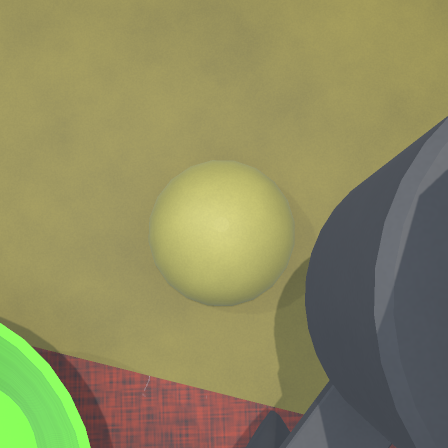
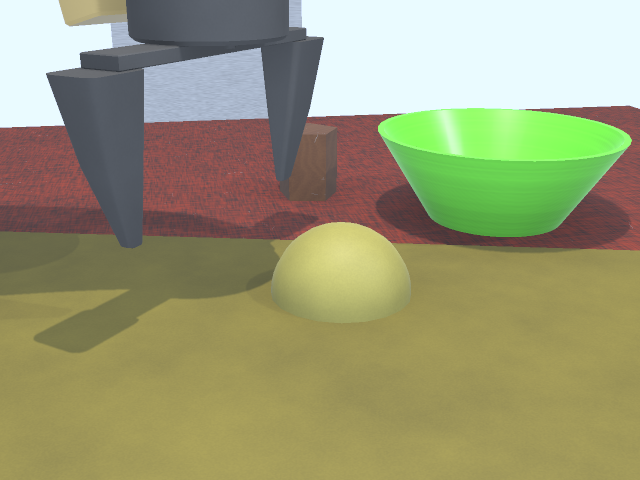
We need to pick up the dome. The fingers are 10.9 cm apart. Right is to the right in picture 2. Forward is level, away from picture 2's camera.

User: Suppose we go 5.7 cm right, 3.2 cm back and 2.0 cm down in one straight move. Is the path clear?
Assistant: Yes.
